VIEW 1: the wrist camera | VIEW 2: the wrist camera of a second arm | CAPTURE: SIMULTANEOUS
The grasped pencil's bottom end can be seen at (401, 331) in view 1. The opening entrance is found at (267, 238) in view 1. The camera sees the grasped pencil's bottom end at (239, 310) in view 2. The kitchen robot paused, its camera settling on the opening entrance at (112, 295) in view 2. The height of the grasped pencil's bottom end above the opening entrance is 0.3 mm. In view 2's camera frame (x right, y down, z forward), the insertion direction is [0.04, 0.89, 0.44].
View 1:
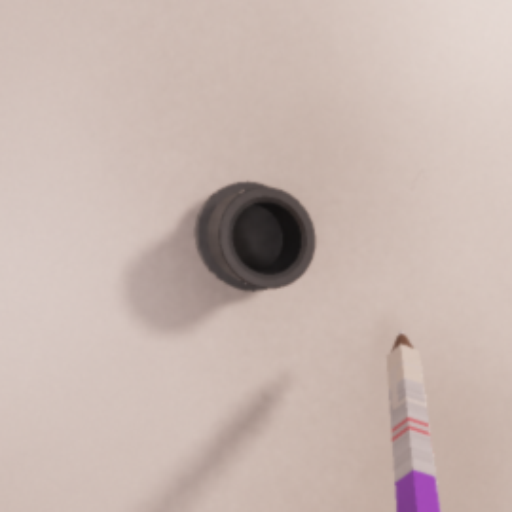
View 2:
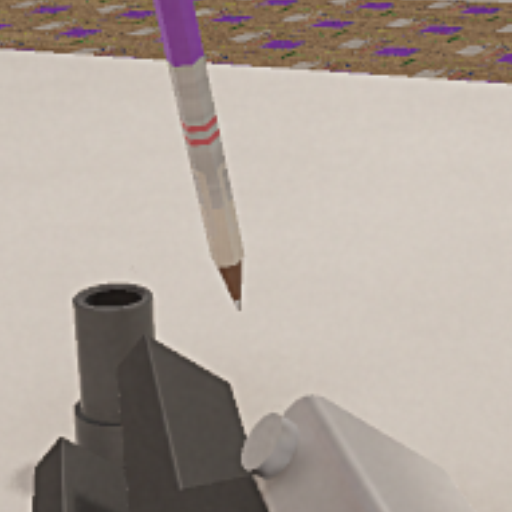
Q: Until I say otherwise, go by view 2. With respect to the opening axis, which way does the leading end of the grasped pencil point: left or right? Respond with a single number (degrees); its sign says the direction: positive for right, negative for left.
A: 9.2
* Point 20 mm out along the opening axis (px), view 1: (282, 239)
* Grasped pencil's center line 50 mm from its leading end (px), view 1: (412, 443)
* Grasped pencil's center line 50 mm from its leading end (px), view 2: (199, 124)
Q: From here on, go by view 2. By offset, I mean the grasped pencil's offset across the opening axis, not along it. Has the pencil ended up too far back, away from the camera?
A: No
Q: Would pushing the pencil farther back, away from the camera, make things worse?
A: No
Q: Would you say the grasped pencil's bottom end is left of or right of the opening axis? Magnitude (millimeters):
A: Right, 29.4 mm
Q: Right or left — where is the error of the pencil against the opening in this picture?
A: Right
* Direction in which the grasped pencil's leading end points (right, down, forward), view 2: [0.19, 0.69, 0.70]
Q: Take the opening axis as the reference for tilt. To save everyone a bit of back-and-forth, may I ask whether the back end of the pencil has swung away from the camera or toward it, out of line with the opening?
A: Toward
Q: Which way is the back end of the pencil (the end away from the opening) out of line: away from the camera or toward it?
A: Toward it
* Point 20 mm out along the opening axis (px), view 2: (107, 214)
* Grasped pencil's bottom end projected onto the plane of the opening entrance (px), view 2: (239, 311)
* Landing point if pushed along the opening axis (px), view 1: (400, 331)
